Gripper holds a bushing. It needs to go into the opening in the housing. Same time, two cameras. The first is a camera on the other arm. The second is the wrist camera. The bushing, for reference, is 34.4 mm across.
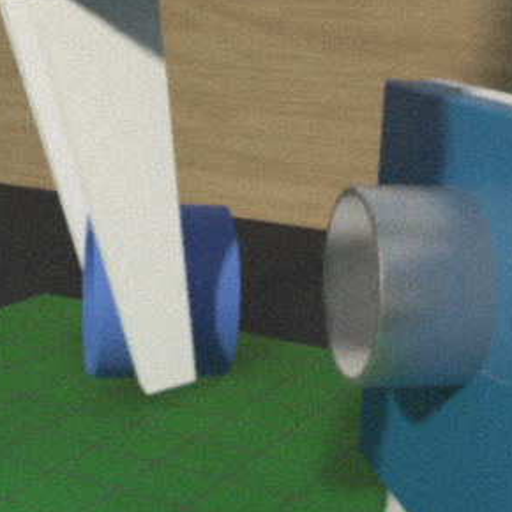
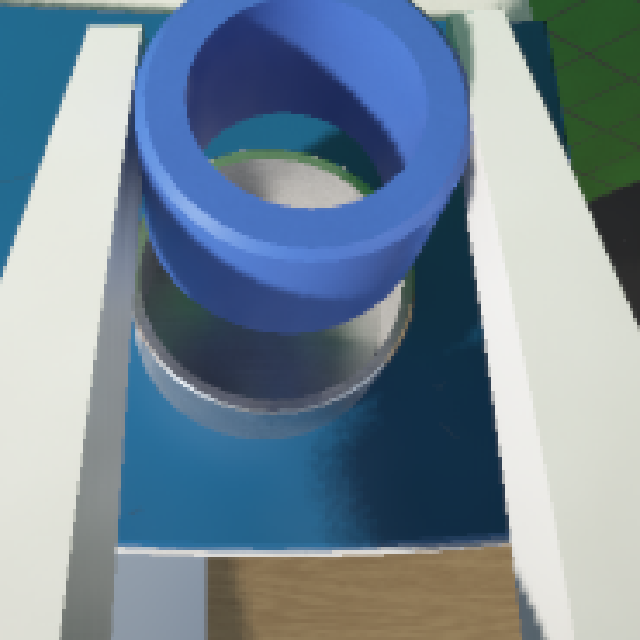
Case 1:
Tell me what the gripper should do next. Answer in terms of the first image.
It's lined up and straight, so slide it straight in.
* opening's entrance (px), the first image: (349, 285)
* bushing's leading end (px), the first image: (222, 289)
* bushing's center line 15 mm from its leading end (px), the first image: (148, 290)
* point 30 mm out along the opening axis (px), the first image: (206, 285)
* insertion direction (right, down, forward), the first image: [0.97, 0.02, 0.22]
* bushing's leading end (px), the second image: (286, 199)
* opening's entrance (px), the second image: (272, 274)
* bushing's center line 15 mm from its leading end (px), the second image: (297, 147)
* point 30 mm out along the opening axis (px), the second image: (289, 196)
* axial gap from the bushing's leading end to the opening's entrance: 26.6 mm
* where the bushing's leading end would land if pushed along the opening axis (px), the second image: (271, 268)
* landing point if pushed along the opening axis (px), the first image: (348, 289)
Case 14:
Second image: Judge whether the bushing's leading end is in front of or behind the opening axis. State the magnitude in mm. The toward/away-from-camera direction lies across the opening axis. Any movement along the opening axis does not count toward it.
behind, 1.0 mm
